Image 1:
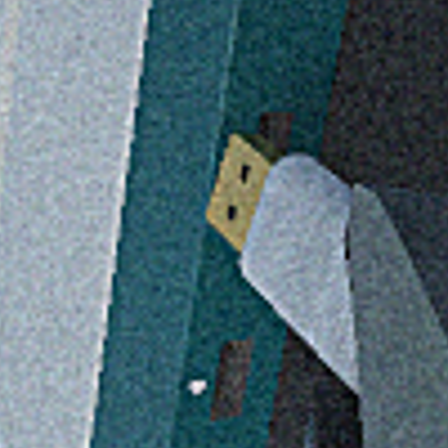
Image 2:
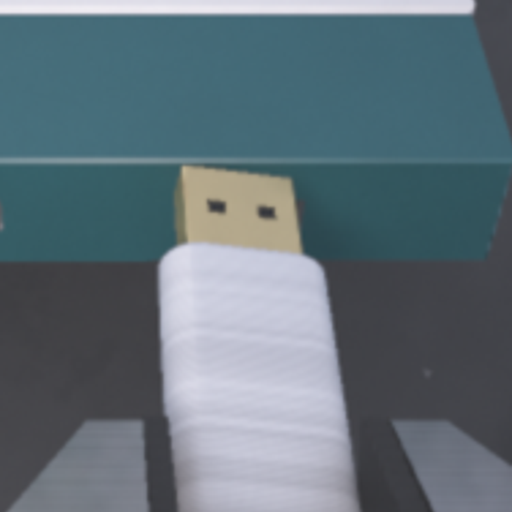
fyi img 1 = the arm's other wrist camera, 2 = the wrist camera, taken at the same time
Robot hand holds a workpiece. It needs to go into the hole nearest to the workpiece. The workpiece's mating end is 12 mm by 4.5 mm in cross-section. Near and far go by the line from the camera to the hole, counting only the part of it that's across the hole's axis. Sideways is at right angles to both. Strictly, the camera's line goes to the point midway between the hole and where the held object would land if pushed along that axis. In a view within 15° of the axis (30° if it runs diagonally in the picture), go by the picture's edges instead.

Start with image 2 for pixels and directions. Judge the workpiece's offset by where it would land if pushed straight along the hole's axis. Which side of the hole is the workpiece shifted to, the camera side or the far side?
The camera side, 6 mm.
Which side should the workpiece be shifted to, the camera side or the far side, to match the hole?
The far side, 6 mm.
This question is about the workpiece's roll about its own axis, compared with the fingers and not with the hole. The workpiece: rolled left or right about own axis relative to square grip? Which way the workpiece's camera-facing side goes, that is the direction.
Right
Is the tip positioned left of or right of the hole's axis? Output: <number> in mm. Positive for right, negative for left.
-1
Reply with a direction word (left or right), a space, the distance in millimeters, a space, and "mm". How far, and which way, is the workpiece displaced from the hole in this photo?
left 1 mm
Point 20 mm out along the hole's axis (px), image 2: x=261, y=359
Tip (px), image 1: x=232, y=175
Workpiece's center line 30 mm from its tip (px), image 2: x=255, y=418
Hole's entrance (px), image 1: x=269, y=157
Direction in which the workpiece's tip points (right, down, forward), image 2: [0.00, -0.71, 0.71]
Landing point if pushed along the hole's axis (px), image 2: x=232, y=179
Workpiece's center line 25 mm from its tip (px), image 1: x=334, y=268
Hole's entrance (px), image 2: x=246, y=215
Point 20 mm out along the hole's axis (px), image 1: x=349, y=225
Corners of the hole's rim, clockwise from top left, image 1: x=260, y=113, x=293, y=112, x=278, y=199, x=245, y=201
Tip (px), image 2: x=232, y=185
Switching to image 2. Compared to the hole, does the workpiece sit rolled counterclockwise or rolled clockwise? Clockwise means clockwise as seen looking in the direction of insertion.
Clockwise
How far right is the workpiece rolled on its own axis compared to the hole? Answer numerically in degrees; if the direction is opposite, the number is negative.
9.9
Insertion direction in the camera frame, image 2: [0.00, -0.70, 0.72]
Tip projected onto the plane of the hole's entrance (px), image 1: x=229, y=173
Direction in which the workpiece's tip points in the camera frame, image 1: [-0.47, -0.32, 0.82]
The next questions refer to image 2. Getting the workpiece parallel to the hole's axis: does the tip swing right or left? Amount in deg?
Right, 0.1°
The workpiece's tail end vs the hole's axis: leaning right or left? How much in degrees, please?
Right, 0.1°
